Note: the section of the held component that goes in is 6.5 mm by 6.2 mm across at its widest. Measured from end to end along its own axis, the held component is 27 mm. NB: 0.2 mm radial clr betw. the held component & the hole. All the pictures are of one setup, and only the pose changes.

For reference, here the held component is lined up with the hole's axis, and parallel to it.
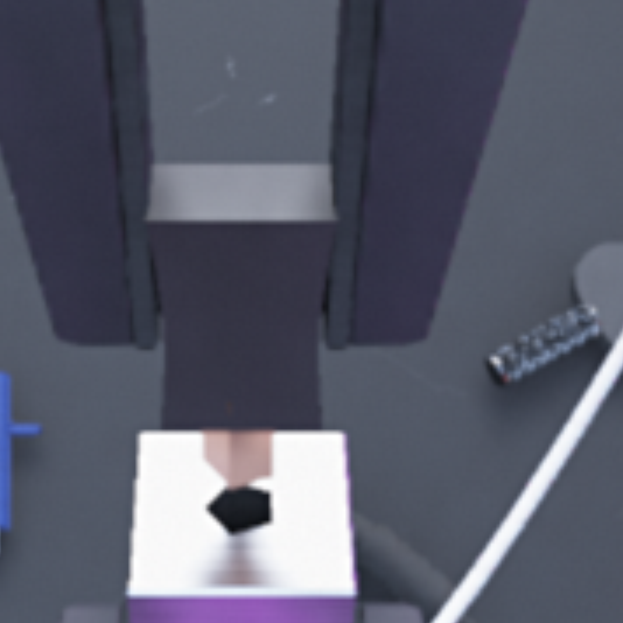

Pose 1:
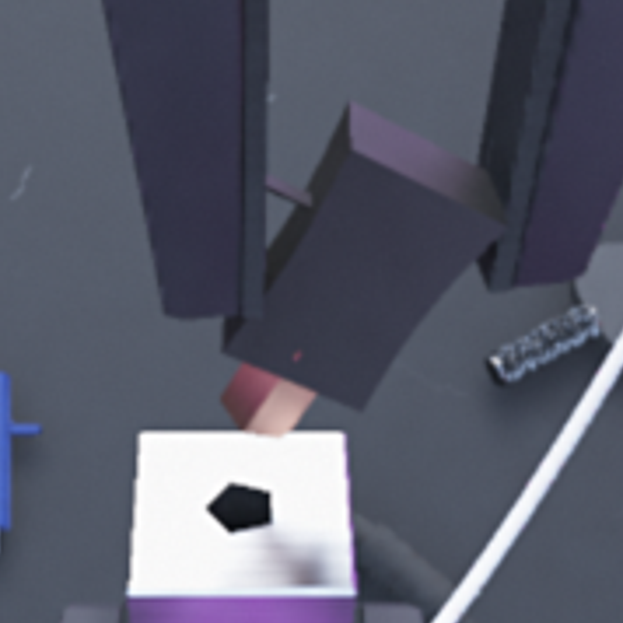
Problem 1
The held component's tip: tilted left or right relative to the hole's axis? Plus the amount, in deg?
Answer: Left, 27°

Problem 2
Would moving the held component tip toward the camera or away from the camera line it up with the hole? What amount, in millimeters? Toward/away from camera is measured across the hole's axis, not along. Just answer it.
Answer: Toward, 3.3 mm

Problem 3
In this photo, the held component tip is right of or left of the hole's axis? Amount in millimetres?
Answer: Right, 1.0 mm
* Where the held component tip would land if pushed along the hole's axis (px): (252,480)

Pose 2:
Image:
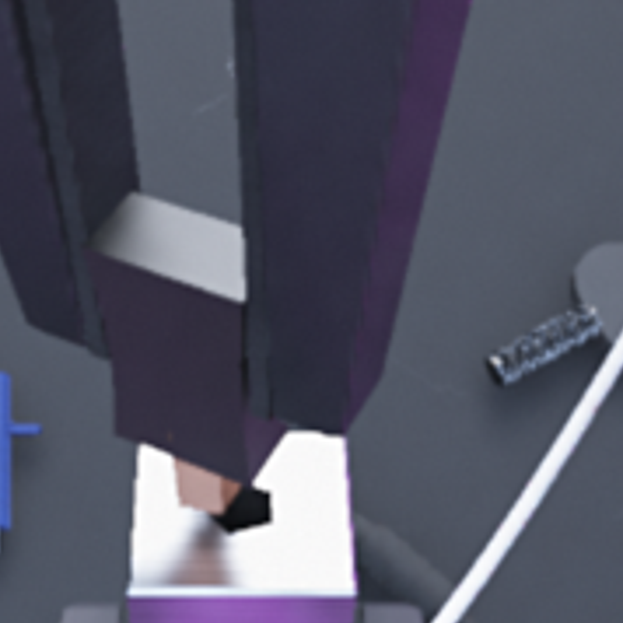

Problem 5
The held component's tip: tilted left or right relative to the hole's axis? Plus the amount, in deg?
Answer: Right, 2°

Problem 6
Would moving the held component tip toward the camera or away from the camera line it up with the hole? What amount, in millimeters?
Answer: Away, 0.2 mm

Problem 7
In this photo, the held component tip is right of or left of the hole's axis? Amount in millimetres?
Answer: Left, 3.1 mm
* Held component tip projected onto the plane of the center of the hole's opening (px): (206,509)
